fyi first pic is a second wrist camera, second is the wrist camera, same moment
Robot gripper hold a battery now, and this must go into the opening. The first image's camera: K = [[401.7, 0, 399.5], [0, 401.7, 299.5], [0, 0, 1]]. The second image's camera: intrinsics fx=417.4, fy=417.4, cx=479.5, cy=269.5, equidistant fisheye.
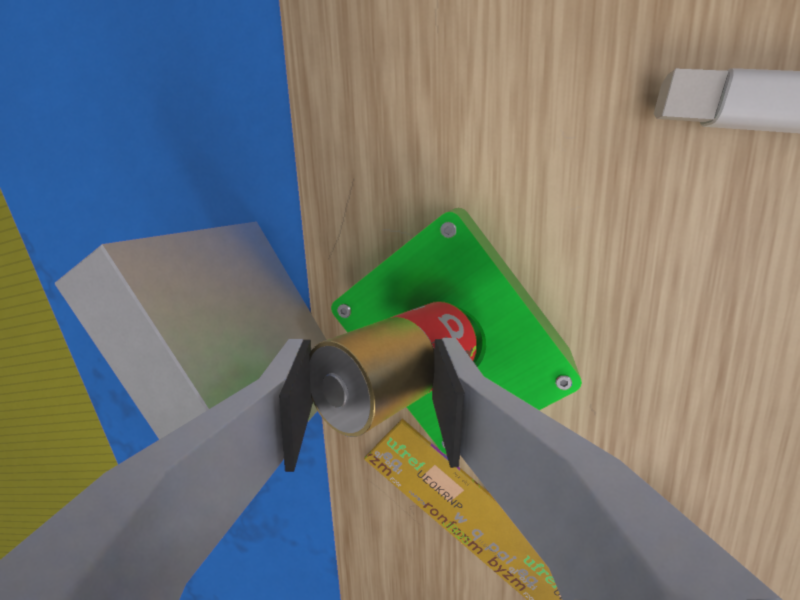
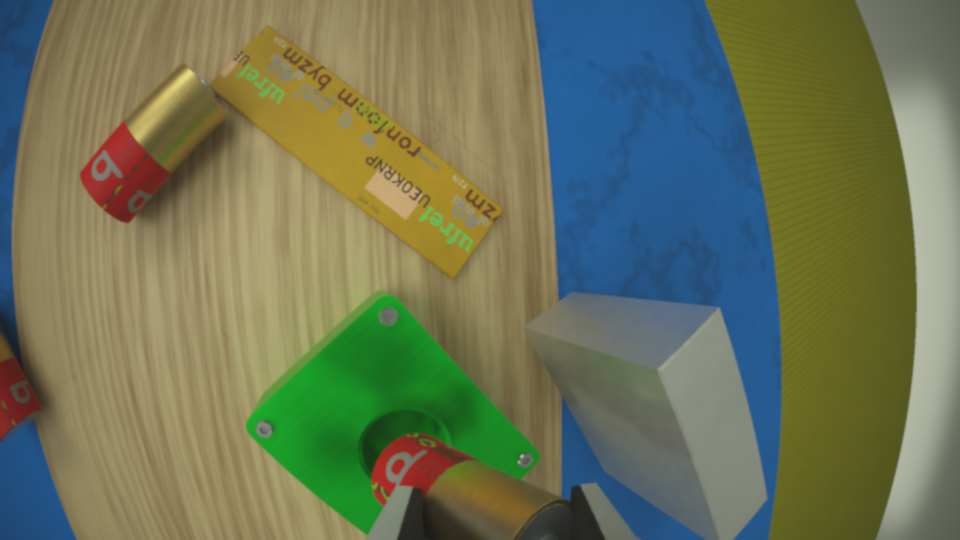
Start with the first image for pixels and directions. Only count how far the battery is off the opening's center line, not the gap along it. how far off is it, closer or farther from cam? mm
closer, 4 mm

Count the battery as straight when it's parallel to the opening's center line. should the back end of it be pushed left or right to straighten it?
right

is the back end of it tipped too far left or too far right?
left
